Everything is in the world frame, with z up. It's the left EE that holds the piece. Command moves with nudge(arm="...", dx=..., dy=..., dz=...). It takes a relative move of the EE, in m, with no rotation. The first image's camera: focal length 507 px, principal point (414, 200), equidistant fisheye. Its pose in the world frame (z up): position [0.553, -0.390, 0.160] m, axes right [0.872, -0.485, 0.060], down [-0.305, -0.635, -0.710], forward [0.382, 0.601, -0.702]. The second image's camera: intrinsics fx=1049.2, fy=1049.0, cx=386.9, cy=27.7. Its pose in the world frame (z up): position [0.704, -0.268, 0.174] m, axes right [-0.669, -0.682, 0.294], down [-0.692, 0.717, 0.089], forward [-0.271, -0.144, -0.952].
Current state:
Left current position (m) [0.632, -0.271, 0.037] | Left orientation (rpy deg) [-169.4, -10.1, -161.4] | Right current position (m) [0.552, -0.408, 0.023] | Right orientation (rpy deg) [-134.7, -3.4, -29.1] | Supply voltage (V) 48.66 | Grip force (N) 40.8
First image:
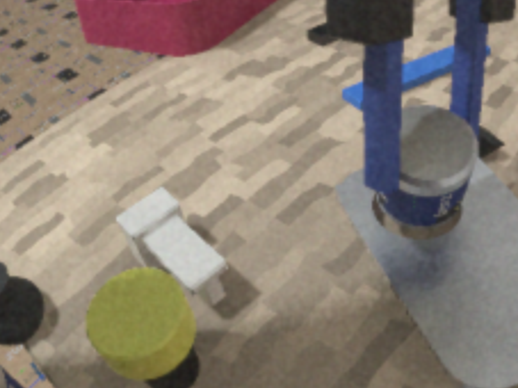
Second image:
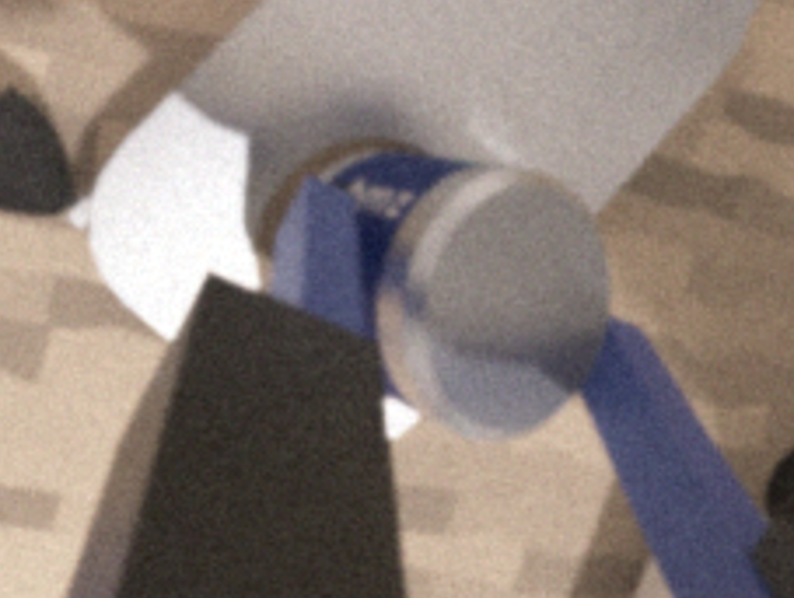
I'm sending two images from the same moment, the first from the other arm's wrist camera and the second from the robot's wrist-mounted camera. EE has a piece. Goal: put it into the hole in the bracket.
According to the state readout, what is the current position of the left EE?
[0.632, -0.271, 0.037]
